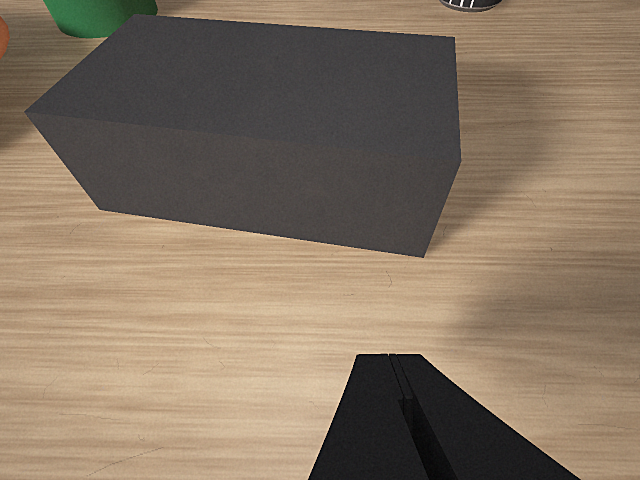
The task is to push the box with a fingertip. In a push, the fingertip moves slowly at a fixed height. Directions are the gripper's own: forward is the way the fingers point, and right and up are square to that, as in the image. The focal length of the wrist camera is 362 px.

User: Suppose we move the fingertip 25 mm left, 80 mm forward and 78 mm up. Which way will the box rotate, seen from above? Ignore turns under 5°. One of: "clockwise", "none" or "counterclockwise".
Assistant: counterclockwise
